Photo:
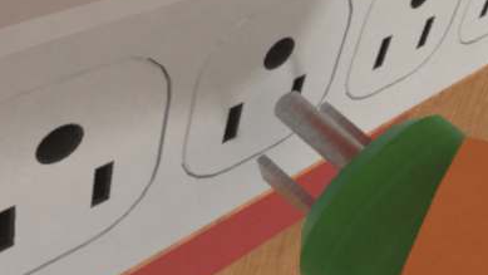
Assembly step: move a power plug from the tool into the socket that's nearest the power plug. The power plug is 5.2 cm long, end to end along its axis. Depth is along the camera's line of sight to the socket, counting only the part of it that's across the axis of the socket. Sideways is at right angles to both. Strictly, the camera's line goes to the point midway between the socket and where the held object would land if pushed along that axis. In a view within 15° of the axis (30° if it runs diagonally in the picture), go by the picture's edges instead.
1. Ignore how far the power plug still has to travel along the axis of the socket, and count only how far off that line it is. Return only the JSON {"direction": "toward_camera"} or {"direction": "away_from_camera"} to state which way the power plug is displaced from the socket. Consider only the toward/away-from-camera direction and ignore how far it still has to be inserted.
{"direction": "away_from_camera"}

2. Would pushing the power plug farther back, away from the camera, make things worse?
Yes

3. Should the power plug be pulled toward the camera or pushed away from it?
pulled

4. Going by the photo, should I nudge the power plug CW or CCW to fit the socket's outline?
Nudge it 24° CW.

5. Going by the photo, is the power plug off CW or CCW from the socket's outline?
It's off 24° CCW.

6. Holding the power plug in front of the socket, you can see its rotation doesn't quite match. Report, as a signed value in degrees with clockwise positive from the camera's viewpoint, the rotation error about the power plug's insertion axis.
-24 degrees

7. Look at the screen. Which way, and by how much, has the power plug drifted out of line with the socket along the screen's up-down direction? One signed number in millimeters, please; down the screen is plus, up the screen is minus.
+2.7 mm
